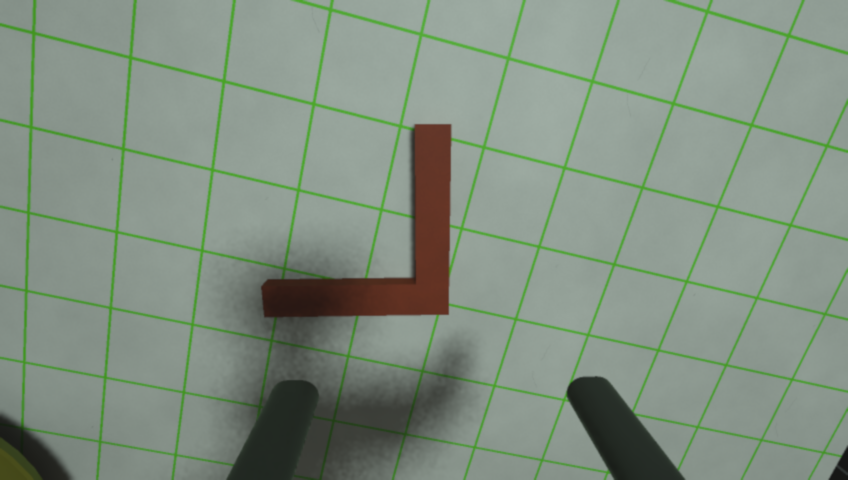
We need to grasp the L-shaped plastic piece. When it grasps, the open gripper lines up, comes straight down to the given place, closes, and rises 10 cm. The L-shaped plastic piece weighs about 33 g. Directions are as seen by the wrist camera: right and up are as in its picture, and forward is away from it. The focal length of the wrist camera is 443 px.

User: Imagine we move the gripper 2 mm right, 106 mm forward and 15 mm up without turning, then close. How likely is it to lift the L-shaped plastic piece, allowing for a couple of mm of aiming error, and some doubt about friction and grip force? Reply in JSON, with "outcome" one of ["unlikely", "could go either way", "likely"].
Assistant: {"outcome": "unlikely"}
